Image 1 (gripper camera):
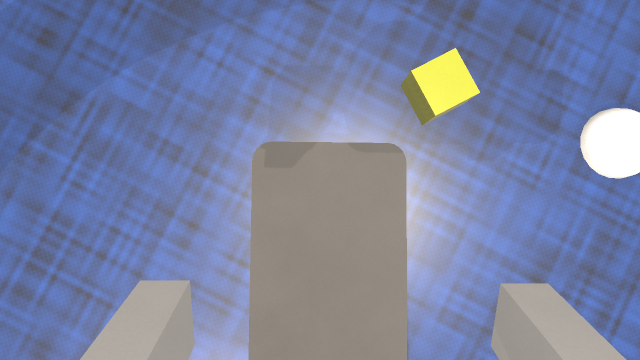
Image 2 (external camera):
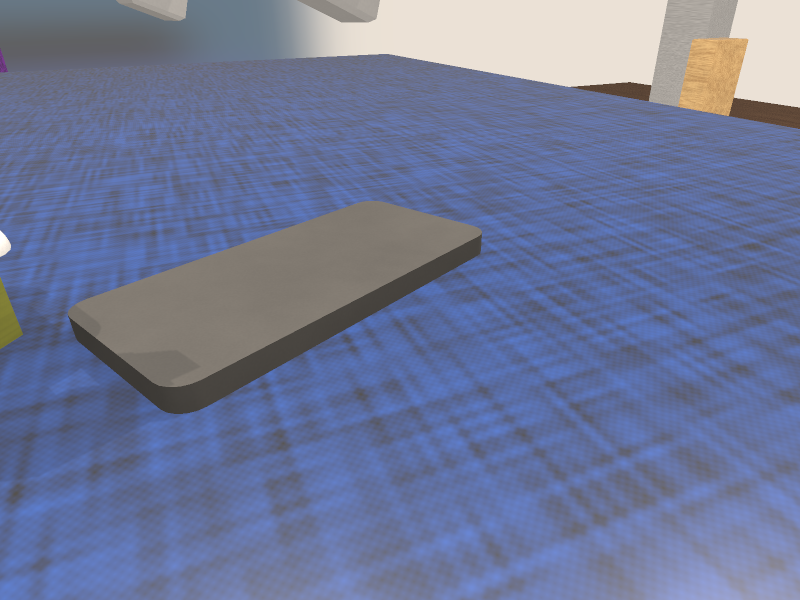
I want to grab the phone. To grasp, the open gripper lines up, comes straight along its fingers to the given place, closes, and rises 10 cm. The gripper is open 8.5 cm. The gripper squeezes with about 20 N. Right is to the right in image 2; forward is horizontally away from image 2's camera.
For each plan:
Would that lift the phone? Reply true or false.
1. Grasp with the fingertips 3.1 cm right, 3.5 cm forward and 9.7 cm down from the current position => true
